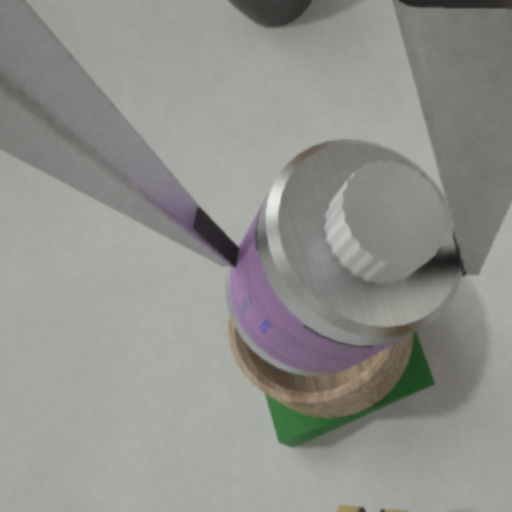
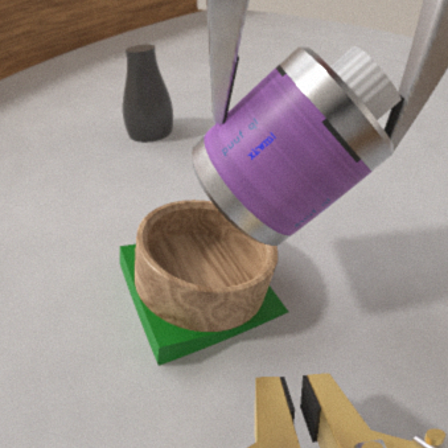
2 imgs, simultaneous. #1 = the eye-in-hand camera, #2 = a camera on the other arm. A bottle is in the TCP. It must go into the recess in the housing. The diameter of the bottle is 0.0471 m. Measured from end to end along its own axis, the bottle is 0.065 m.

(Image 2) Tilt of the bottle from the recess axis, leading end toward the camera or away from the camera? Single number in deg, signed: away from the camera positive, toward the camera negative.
-5
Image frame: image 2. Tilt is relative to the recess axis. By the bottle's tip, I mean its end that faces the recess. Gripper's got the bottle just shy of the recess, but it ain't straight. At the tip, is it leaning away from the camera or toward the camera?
Toward
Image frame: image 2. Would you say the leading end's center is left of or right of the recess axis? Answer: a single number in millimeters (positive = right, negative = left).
7
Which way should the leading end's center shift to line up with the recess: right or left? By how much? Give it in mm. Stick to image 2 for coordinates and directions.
7 mm left
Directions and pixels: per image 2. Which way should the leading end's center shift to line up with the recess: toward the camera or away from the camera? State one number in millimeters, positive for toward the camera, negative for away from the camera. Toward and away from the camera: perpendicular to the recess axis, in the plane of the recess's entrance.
-1
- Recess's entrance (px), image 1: (314, 318)
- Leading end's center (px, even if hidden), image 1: (310, 298)
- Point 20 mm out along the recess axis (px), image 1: (293, 295)
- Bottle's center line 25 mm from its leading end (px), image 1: (336, 272)
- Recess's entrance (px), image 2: (208, 239)
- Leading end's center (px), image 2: (236, 195)
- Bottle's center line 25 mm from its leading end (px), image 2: (288, 150)
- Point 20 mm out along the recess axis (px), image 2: (217, 197)
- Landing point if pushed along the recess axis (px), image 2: (224, 244)
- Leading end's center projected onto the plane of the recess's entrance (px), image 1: (332, 324)
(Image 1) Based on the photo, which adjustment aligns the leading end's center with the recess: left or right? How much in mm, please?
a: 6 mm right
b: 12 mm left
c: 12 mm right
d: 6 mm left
d
